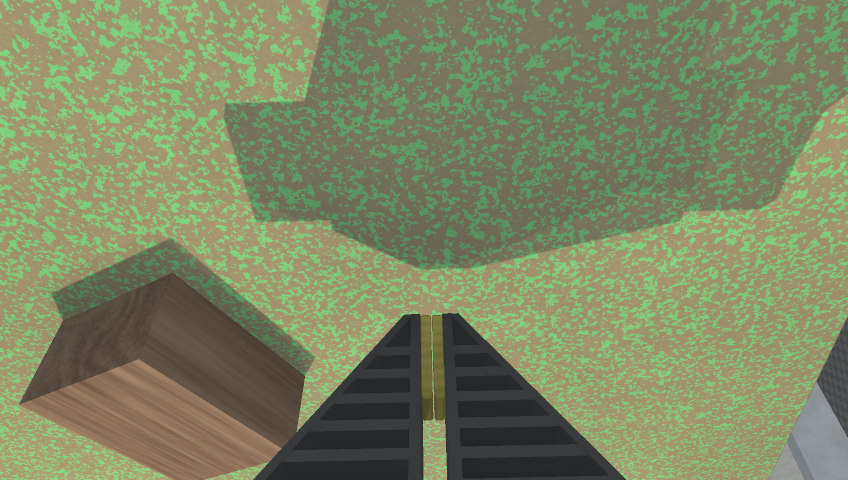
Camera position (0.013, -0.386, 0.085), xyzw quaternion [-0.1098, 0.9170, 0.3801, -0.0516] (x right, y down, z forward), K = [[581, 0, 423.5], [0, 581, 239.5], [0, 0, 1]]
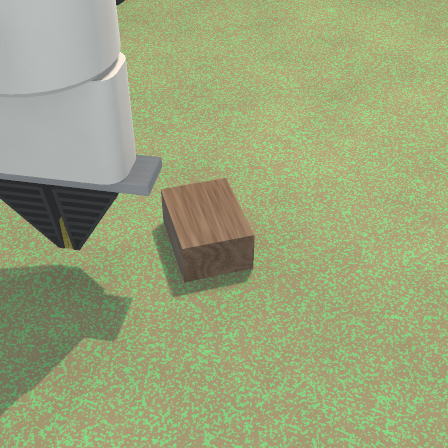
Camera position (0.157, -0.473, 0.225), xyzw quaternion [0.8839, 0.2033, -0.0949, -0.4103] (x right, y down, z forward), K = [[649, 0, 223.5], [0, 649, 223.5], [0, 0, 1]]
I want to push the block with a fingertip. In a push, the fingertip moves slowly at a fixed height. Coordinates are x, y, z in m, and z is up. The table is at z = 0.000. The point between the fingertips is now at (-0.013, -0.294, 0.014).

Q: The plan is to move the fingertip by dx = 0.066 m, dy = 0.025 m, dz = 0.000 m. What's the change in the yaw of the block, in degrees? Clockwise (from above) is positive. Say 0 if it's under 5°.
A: -45

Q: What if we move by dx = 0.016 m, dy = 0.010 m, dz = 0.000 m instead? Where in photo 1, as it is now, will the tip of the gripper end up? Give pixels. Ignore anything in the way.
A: (346, 345)

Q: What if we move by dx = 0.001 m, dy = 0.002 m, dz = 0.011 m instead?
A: (425, 381)

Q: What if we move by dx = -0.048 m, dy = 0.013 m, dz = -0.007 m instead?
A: (610, 364)

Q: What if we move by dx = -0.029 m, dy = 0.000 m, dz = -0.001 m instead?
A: (564, 342)
